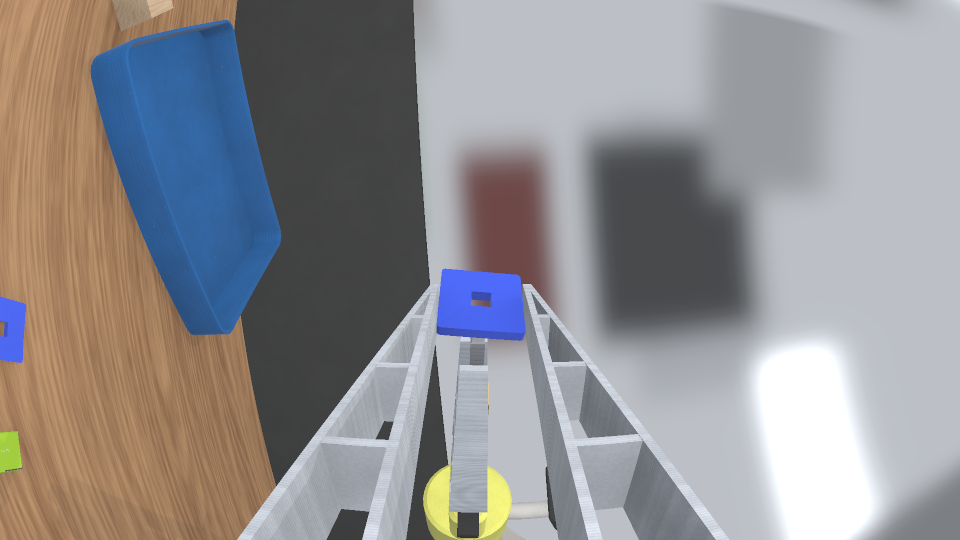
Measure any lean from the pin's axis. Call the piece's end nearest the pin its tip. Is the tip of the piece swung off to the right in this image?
No.
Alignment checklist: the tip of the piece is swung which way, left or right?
left
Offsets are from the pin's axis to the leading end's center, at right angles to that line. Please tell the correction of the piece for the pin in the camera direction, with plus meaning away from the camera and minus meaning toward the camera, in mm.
+7.9 mm
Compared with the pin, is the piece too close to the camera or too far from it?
Too close
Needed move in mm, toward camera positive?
-7.9 mm
